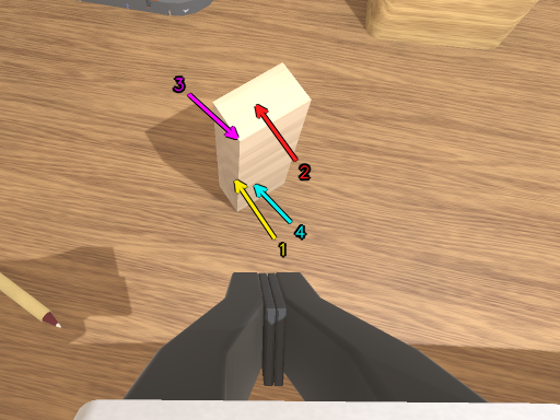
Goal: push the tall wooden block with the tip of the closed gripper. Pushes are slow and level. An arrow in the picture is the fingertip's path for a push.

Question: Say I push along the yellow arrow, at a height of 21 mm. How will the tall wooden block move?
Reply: It slides, and turns clockwise by about 45° (seen from above).

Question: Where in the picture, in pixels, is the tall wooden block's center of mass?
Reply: (255, 151)

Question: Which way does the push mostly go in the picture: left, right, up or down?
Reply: up

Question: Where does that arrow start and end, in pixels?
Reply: From (274, 237) to (236, 181)
